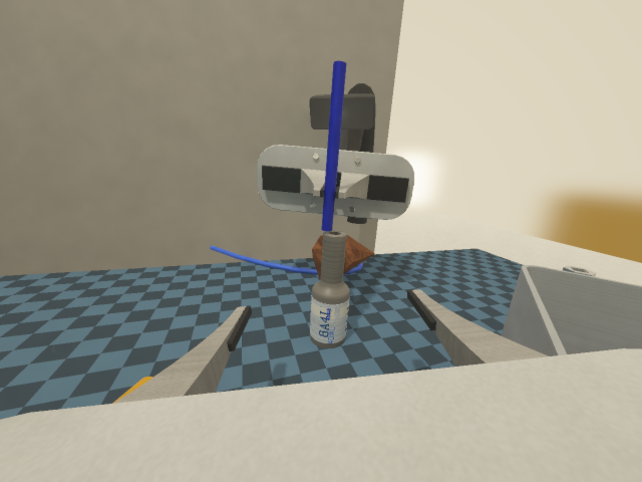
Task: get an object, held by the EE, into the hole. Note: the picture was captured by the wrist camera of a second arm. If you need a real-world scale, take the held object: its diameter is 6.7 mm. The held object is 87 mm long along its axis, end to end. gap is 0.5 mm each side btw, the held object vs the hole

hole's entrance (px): (334, 233)
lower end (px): (326, 229)
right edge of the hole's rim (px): (341, 233)
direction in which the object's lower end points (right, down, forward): [-0.08, 0.95, 0.31]
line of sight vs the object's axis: 75°
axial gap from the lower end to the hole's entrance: 2 mm
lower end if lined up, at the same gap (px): (335, 230)
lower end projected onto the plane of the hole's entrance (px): (326, 233)

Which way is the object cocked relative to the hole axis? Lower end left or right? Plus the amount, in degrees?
1° left

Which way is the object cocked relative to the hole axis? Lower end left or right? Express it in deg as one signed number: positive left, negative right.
1

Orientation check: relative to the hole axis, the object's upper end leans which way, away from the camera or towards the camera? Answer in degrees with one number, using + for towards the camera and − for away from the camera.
2

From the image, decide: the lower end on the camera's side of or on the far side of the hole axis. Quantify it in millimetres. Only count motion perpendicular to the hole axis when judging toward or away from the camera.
Hard to tell from this view: somewhere between 3 mm to the camera's side and 8 mm to the far side. I'd look again from closer, or from another side.
